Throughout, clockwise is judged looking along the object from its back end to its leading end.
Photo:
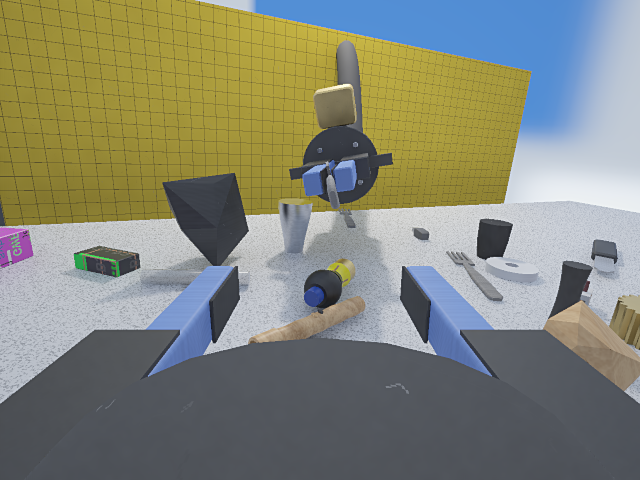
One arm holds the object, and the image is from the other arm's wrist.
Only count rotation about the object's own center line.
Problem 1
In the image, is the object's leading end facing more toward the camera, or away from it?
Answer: Toward
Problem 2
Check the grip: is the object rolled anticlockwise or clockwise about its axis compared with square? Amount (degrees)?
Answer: 4° clockwise
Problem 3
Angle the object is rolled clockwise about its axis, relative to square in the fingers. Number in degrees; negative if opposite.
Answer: 4
